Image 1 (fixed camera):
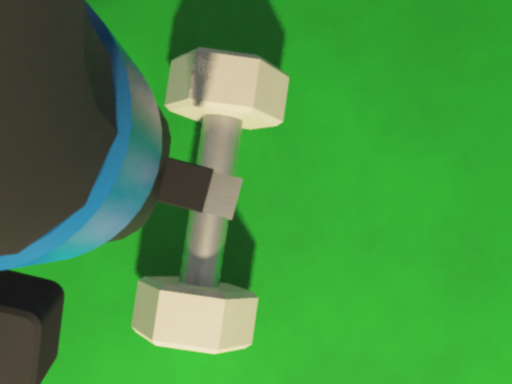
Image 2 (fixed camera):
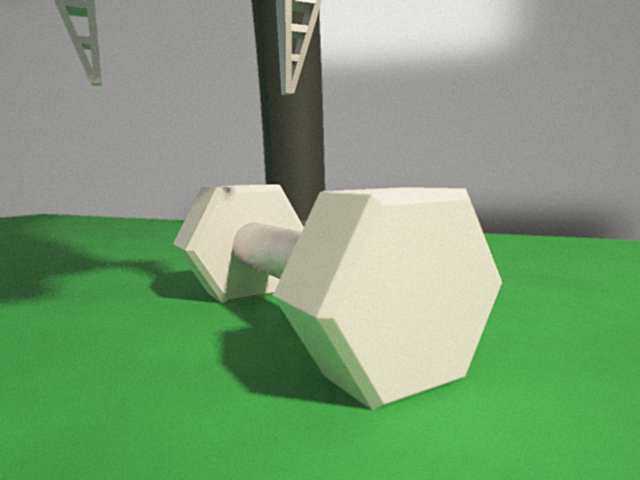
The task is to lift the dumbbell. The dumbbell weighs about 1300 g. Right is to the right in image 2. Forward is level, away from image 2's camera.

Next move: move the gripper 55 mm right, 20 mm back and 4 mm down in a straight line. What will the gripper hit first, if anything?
Nothing
